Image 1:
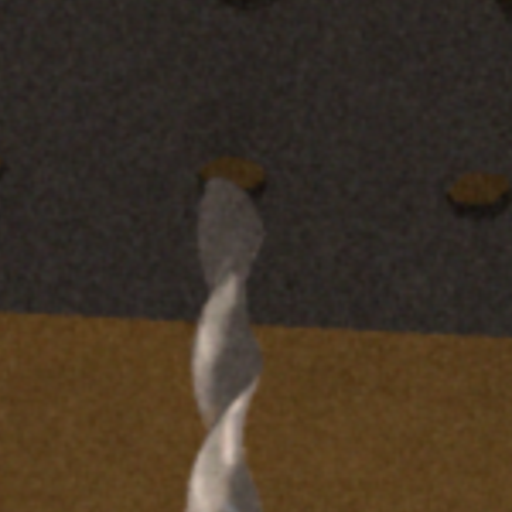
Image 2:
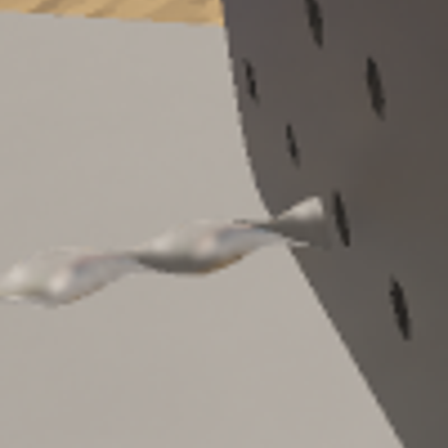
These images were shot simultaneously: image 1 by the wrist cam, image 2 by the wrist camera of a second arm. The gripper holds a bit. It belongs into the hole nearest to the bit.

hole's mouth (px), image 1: [232, 182]
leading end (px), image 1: [231, 197]
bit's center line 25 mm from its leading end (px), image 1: [225, 495]
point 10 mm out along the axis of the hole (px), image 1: [229, 289]
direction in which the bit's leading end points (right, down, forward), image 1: [-0.02, -0.80, 0.60]
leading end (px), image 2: [324, 222]
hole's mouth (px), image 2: [340, 218]
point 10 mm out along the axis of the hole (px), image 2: [223, 242]
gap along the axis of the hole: 1.5 mm
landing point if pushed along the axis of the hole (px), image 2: [340, 218]
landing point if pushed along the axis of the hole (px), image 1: [232, 182]
